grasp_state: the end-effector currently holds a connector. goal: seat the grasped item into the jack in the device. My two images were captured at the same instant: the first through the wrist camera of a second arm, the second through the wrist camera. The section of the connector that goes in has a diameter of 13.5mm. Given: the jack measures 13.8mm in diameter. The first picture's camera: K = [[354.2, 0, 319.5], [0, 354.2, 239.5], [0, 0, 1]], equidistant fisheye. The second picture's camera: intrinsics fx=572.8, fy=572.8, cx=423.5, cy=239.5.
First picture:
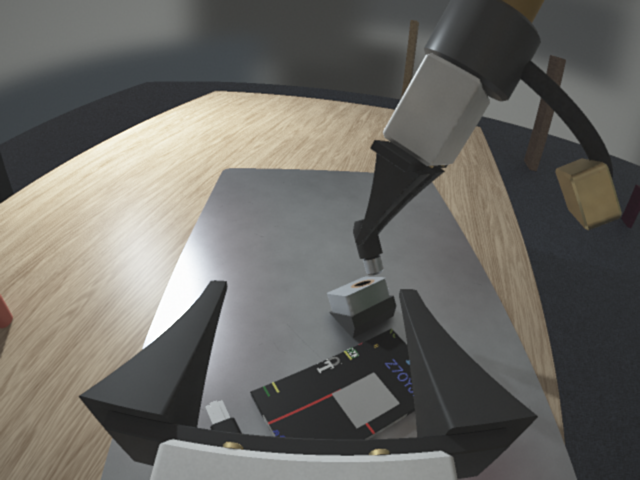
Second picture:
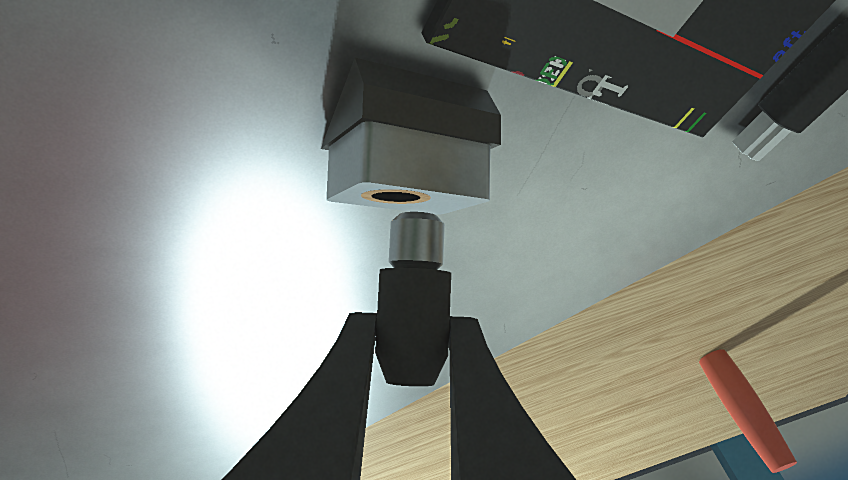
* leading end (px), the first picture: [375, 273]
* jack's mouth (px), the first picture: [362, 283]
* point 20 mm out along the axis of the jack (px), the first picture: [355, 259]
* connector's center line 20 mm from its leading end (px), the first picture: [369, 247]
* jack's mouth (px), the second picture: [395, 196]
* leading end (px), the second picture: [418, 215]
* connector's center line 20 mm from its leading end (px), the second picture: [414, 296]
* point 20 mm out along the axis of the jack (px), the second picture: [393, 268]
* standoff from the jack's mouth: 7.9 mm
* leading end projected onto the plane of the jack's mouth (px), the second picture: [418, 184]
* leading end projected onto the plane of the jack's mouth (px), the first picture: [378, 283]
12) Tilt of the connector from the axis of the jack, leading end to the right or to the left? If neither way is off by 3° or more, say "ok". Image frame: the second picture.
ok
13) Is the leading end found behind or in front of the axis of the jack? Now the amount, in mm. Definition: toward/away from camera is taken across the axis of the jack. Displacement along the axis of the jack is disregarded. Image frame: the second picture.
16.6 mm in front
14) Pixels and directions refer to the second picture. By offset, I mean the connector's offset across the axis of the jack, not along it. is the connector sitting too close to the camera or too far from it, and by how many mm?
too close to the camera, 16.6 mm
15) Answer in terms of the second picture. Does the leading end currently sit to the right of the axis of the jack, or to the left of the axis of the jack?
right
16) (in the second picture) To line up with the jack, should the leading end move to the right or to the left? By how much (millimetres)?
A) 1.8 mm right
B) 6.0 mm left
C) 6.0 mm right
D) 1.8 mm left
B
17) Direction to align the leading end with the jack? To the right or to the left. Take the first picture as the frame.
left
